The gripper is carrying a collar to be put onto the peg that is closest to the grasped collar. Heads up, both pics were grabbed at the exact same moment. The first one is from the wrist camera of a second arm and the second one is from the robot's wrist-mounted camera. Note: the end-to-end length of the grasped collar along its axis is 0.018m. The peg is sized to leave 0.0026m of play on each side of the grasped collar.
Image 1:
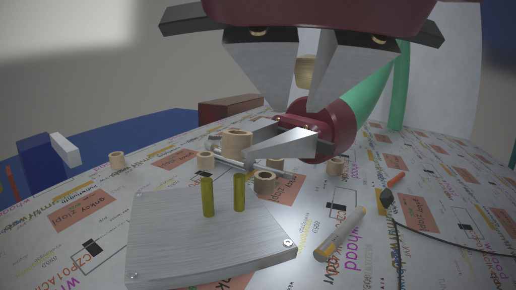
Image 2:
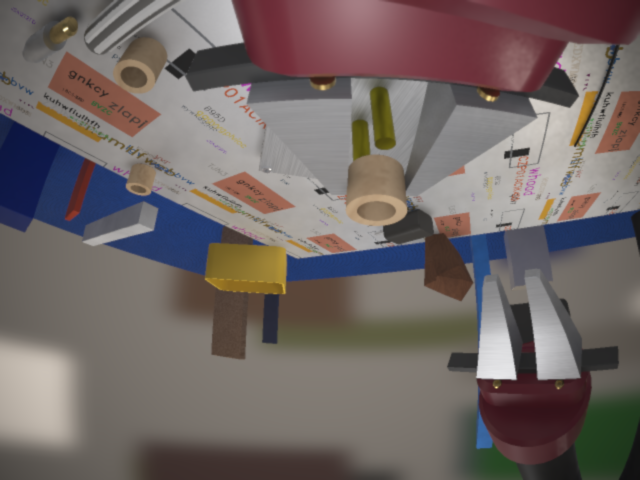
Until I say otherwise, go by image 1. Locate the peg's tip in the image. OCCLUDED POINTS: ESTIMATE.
(239, 175)
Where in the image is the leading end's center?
(235, 155)
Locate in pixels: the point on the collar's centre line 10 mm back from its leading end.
(236, 142)
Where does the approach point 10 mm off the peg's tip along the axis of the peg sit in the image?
(239, 163)
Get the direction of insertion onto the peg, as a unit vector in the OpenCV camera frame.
[-0.05, 0.95, 0.32]
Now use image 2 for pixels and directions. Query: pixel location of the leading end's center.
(375, 172)
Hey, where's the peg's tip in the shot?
(385, 143)
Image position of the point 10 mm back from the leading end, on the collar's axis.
(376, 193)
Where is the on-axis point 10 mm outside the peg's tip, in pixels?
(387, 163)
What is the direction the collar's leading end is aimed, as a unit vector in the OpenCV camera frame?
[0.07, -0.91, 0.41]
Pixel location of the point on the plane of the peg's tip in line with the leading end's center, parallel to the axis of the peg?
(373, 143)
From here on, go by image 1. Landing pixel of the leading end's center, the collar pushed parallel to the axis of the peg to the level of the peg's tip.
(235, 173)
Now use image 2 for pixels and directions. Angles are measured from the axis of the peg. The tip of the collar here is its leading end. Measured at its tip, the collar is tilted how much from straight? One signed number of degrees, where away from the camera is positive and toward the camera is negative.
+6°
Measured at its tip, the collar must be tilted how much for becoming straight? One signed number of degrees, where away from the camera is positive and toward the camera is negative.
-6°
